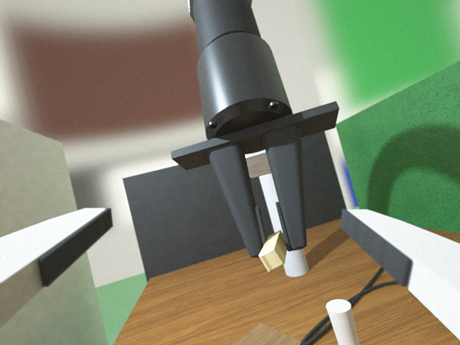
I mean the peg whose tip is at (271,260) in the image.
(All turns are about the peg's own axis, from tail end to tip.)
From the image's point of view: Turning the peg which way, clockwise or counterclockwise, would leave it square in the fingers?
clockwise
